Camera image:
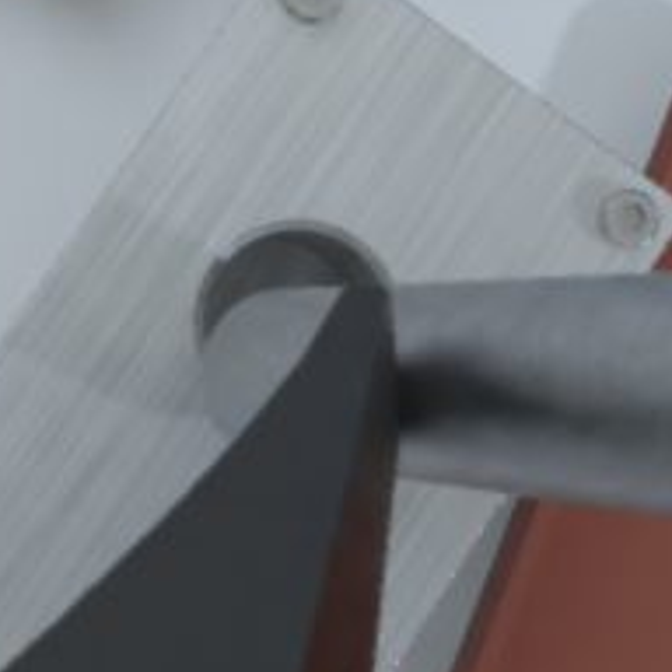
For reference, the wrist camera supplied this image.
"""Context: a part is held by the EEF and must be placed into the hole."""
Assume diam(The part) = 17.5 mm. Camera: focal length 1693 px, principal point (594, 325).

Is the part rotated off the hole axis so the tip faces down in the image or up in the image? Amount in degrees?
1 deg down
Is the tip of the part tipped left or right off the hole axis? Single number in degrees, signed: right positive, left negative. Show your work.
Tip at (282, 375)
50 mm back along its center line: (573, 388)
If it were straight, that would be at (357, 400)
The difference has a component of 224.7 px right
At about 13.05 px/mm, that's 224.7 / 13.05 = 17.2 mm
Its tail end leans asin(17.2 / 50) = 20° that way, so its tip points left
Answer: -20
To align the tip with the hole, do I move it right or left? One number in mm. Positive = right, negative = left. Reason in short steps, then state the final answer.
Tip at (282, 375), hole at (299, 322)
Gap along the axis ≈ 6.2 mm
Pushed straight in, it lands at (275, 373)
Its miss has a component of 23.4 px left
Scale that way ≈ 9.64 px/mm
Offset = 23.4 / 9.64 = 2.4 mm
Answer: 2.4
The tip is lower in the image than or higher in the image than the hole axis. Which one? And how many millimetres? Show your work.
Tip at (282, 375), hole at (299, 322)
Gap along the axis ≈ 6.2 mm
Pushed straight in, it lands at (275, 373)
Its miss has a component of 51.2 px down in the image
Scale that way ≈ 9.54 px/mm
Offset = 51.2 / 9.54 = 5.4 mm
Answer: 5.4 mm lower
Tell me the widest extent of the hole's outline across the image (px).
188
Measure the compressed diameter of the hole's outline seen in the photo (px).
185
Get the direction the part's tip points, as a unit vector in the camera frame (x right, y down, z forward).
[-0.60, 0.00, 0.80]
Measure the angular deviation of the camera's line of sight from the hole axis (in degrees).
7
